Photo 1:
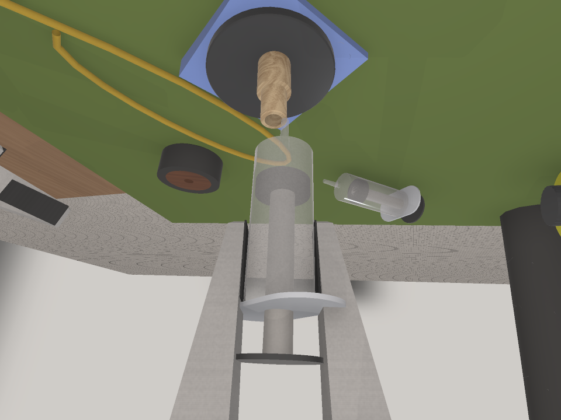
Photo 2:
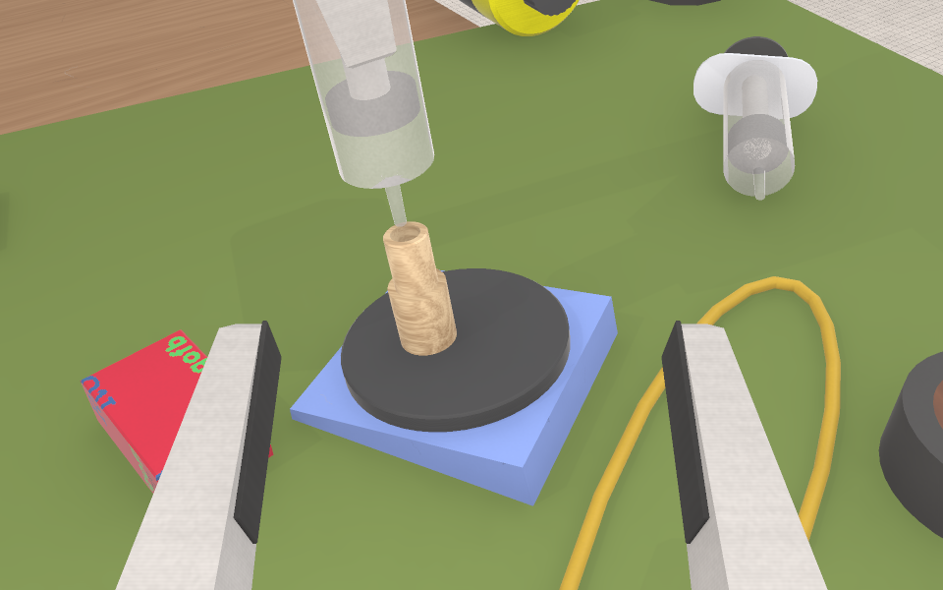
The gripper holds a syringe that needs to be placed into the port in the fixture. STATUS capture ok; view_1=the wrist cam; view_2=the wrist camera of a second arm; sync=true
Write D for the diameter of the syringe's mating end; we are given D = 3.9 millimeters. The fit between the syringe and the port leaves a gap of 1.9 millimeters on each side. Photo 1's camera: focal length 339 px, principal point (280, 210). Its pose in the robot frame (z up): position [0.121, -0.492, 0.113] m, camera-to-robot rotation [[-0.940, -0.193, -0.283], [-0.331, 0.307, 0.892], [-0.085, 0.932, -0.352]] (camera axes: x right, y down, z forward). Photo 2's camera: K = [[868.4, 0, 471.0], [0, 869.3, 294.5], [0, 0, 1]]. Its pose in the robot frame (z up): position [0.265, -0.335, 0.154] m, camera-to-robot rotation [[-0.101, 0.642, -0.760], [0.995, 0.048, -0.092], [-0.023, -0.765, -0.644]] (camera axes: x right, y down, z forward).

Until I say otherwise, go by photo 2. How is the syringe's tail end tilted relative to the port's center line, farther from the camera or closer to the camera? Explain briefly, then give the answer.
If it were straight, the syringe would be seen about 59° from end-on
It's seen about 57° from end-on
Its tail end leans 59 - 57 = 2° closer to the camera, so its tip points farther from the camera
Answer: closer
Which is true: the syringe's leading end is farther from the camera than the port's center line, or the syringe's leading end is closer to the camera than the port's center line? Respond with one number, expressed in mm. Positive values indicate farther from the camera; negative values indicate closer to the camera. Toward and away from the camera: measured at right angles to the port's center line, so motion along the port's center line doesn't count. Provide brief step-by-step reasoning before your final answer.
Photo 2: tip at (400, 223), port at (405, 233)
Photo 1: tip at (285, 120), port at (273, 120)
Let g be the gap along the axis, d the offset away from photo 2's camera, and s the offset to the right in photo 2
s ≈ -0.5 mm
In photo 2 it looks 2.7 mm out along the axis: 0.85 g + 0.52 d = 2.7
In photo 1 it looks 4.9 mm across the axis (right is positive): 1.0 d - 0.03 s = 4.9
Solving: g = 0.2 mm, d = 4.9 mm
Answer: 4.9
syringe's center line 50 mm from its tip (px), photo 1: (281, 226)
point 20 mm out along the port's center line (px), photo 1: (273, 158)
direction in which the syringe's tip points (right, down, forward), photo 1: [0.03, -0.89, 0.45]
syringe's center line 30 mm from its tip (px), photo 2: (376, 117)
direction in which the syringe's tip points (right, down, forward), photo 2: [0.14, 0.78, 0.62]
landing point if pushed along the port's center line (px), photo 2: (400, 223)
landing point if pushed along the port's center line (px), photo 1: (285, 120)
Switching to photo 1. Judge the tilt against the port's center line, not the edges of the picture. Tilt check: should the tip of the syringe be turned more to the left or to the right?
left
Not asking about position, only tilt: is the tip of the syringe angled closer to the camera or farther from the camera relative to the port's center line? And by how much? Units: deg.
0 deg
